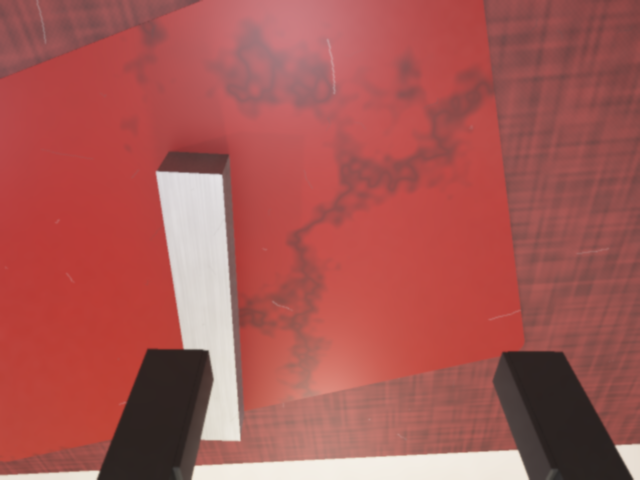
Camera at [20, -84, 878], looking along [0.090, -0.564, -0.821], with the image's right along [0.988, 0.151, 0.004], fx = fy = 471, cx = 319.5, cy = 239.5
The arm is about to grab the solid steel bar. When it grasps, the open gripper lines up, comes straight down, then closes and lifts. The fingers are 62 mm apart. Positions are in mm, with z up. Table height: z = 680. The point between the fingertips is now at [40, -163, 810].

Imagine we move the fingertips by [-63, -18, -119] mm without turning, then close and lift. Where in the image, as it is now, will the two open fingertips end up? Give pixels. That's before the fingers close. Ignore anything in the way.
[114, 161] and [257, 163]

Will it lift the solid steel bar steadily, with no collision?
No.

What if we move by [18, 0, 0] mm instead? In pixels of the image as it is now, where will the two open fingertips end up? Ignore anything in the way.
[293, 372] and [572, 374]
